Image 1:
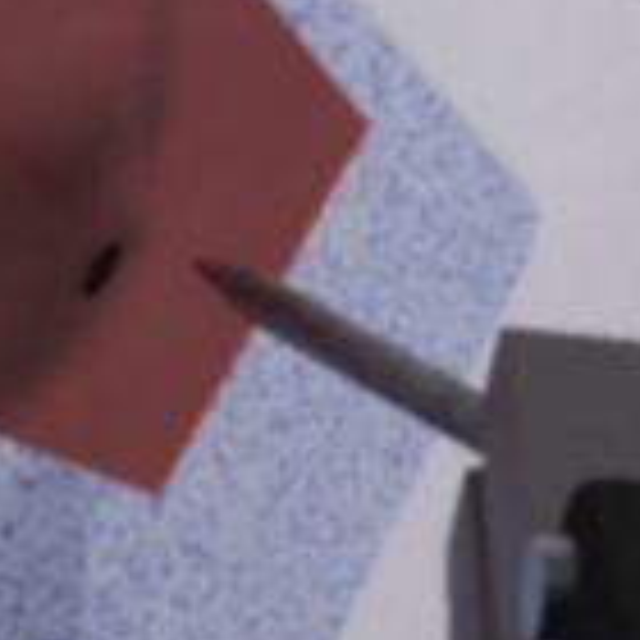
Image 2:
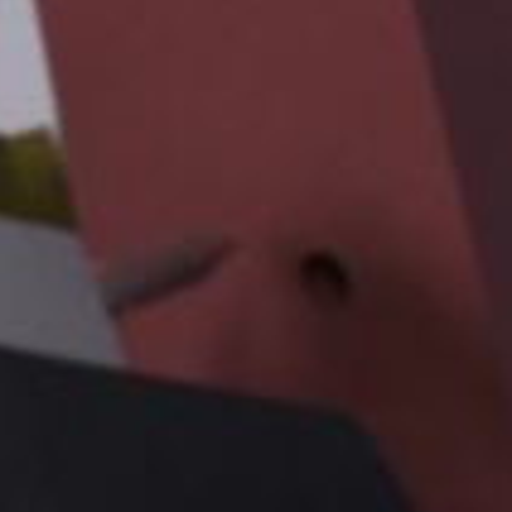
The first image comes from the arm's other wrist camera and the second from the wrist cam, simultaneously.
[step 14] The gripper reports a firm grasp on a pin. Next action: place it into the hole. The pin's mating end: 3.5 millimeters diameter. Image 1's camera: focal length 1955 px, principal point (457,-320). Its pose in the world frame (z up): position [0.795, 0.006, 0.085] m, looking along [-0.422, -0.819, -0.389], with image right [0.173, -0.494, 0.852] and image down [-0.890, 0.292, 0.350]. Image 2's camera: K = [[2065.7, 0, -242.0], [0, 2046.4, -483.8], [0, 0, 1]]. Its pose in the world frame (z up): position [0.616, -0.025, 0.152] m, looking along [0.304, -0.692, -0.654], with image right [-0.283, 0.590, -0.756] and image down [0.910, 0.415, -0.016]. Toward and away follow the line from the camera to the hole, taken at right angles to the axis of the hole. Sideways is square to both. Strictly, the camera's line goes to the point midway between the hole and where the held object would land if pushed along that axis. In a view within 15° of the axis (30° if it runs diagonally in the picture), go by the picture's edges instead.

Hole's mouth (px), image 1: (102,270)
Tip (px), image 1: (193,260)
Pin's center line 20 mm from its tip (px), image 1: (434,397)
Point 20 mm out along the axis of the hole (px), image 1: (342,414)
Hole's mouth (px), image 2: (324,281)
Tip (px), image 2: (235,241)
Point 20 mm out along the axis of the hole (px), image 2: (143,352)
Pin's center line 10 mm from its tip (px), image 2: (145,276)
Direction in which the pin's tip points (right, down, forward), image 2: [0.76, 0.00, 0.65]
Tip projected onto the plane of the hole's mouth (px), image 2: (269,230)
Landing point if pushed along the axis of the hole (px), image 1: (148,234)

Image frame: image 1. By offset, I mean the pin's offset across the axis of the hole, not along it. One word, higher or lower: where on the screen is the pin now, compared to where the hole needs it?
higher

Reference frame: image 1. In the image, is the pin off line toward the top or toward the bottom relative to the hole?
Toward the top

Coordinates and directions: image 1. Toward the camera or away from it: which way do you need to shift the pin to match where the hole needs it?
Toward

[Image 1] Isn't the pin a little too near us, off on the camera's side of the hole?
No

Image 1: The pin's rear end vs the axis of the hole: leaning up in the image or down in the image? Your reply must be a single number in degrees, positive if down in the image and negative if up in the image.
-1

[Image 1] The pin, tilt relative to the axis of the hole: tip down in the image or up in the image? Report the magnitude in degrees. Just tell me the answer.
Down, 1°

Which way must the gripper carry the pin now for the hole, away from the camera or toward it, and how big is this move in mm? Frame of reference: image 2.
Toward the camera, 2.7 mm.

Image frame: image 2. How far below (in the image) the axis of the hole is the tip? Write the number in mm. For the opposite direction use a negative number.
-4.4

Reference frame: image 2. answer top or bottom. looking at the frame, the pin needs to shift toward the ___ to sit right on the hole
bottom
